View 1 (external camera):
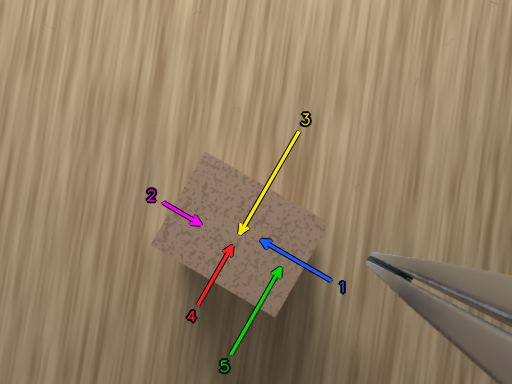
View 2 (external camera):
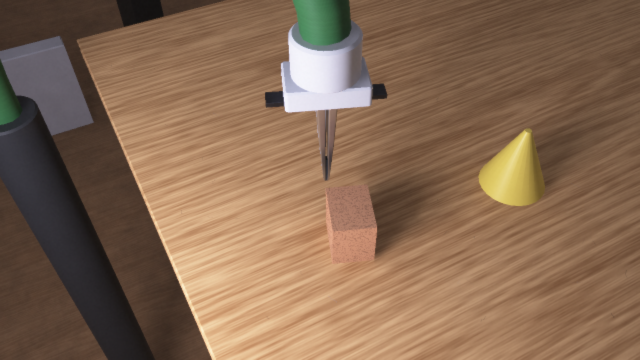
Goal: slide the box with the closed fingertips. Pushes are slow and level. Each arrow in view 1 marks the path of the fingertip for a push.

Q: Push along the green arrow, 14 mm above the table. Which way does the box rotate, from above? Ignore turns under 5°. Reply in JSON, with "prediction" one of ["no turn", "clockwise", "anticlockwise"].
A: {"prediction": "anticlockwise"}
